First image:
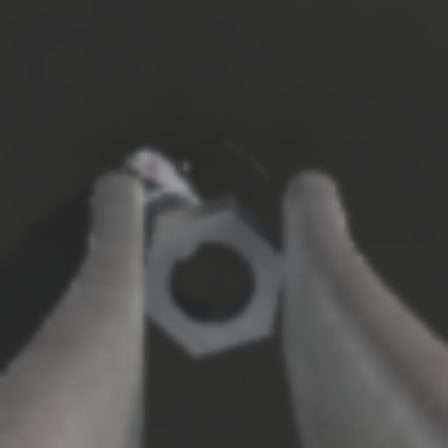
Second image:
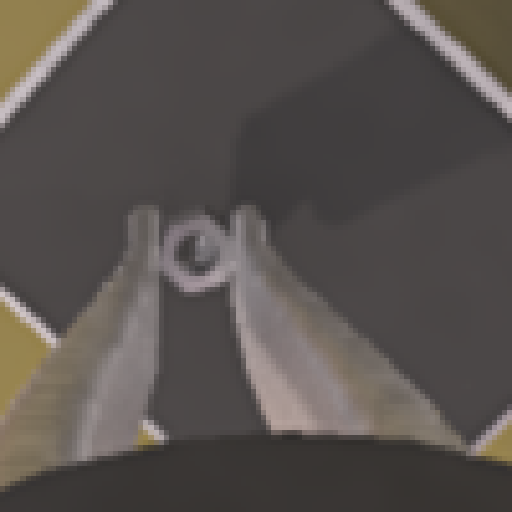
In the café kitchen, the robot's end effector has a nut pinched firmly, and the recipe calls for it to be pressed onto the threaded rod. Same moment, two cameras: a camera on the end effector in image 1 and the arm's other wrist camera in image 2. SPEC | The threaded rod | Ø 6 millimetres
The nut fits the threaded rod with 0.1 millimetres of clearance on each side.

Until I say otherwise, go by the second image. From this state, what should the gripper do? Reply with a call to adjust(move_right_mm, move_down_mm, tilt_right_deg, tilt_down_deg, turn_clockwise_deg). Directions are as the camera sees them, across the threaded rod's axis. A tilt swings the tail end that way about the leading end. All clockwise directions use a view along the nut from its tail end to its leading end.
adjust(2.9, 2.0, -9, -6, 0)
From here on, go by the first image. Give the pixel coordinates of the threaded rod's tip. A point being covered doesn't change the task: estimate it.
(168, 227)
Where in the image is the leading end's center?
(213, 265)
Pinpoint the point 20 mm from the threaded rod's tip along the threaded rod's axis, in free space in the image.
(205, 330)
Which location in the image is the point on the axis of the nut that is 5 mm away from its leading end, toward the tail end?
(211, 283)
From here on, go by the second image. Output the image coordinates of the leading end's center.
(194, 243)
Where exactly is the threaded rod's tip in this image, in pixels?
(216, 254)
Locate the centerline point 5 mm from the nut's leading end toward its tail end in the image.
(197, 254)
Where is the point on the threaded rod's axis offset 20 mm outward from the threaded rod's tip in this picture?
(206, 286)
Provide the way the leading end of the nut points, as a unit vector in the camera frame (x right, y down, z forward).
[-0.05, -0.31, 0.95]
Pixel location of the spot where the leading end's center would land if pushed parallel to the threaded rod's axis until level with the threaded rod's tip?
(196, 239)
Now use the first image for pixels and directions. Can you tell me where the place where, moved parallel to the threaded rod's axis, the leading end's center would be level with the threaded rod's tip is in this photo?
(208, 251)
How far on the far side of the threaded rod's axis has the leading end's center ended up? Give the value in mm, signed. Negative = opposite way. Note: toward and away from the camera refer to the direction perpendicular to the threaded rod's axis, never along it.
2.9
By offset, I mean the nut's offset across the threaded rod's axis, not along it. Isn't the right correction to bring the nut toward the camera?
Yes
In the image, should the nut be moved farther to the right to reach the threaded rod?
No
